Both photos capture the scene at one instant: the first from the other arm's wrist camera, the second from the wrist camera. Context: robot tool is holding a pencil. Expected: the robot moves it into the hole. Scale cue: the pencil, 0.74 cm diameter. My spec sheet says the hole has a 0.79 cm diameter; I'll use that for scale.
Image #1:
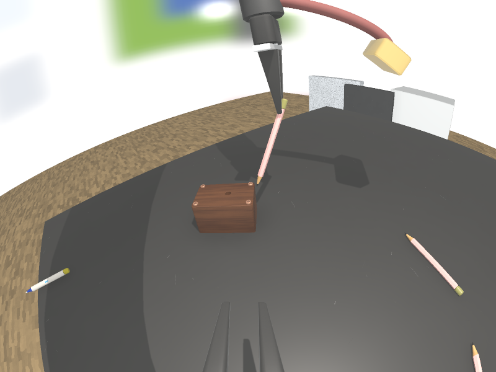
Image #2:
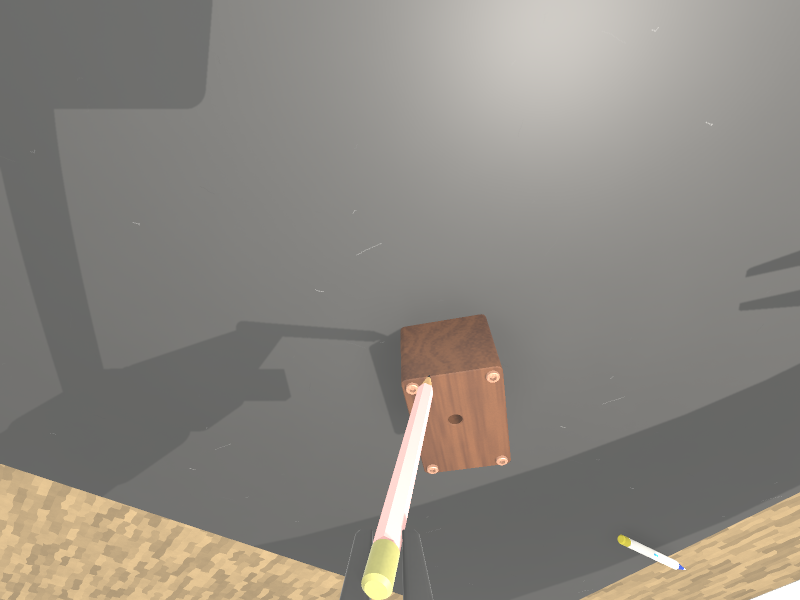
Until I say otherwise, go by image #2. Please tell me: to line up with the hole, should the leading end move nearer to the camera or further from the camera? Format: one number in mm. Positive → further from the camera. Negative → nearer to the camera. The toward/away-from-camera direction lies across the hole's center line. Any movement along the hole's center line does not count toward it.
38.0
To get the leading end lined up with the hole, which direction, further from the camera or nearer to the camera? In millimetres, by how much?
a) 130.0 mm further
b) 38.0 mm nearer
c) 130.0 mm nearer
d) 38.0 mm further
d
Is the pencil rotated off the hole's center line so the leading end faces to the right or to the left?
right
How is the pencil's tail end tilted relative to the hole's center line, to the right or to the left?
left
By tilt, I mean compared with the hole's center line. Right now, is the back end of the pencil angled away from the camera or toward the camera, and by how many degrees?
Toward the camera, 20 degrees
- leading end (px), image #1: (256, 186)
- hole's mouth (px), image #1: (227, 193)
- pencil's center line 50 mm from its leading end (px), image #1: (268, 152)
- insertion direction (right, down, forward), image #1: [0.10, 0.84, 0.54]
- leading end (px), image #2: (429, 375)
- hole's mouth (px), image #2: (455, 420)
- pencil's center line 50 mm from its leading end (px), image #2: (416, 428)
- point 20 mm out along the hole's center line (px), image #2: (460, 450)
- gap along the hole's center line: 3.1 mm
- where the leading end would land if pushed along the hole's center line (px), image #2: (428, 371)
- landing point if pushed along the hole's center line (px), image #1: (256, 188)
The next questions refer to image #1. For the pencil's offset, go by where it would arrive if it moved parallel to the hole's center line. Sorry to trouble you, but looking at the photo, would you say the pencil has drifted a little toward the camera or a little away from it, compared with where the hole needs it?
away
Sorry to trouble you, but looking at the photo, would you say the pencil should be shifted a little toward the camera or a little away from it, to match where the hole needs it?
toward
